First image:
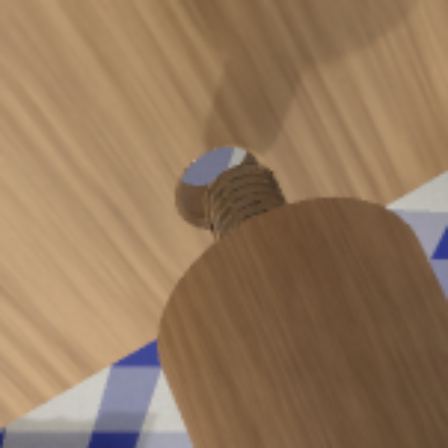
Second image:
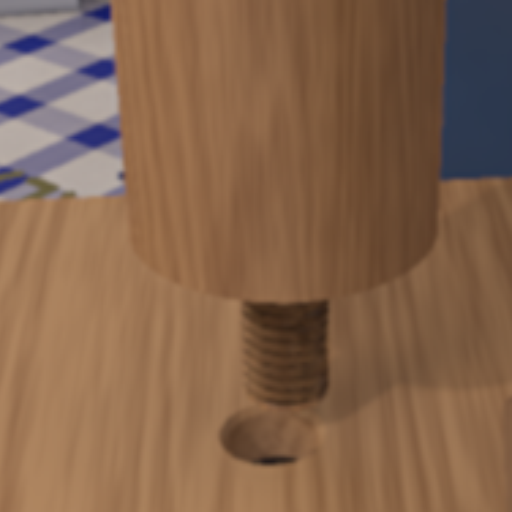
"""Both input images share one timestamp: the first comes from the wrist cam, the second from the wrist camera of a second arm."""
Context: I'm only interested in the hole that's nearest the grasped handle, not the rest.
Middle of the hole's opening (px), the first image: [222, 188]
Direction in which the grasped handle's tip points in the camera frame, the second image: [-0.01, 0.76, 0.65]
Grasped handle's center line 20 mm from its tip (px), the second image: [283, 232]
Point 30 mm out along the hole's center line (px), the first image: [288, 363]
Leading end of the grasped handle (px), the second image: [287, 389]
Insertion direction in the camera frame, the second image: [0.03, 0.76, 0.64]
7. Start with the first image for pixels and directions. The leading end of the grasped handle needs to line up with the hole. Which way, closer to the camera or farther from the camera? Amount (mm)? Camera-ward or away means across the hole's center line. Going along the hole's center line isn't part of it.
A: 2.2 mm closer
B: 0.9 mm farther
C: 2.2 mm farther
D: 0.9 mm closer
C
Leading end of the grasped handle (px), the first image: [239, 195]
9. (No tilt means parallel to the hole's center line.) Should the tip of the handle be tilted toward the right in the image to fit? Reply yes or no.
yes
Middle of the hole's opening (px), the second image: [272, 432]
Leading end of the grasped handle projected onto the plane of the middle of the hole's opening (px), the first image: [229, 170]
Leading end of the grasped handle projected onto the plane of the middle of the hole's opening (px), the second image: [289, 422]
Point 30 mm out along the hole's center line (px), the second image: [256, 194]
